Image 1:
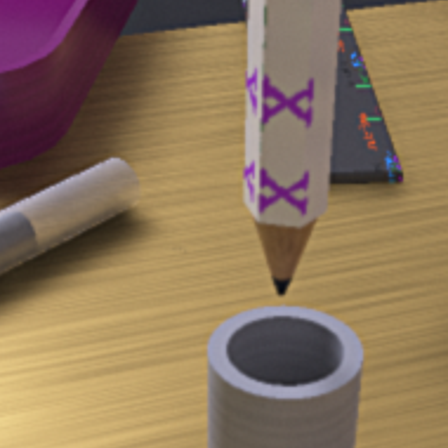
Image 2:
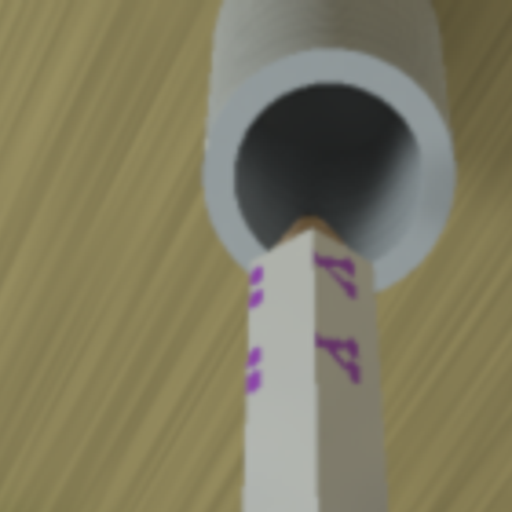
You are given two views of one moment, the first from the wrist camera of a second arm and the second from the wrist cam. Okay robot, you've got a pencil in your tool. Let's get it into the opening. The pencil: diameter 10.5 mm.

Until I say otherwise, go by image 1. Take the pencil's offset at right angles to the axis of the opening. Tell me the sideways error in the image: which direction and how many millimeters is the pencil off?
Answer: Left, 0.9 mm

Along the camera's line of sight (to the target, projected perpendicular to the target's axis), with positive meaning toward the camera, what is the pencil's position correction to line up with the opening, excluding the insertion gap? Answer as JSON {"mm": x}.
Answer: {"mm": 1.4}

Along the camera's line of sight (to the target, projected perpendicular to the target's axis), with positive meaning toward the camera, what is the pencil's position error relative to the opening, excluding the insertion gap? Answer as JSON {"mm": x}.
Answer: {"mm": -1.4}
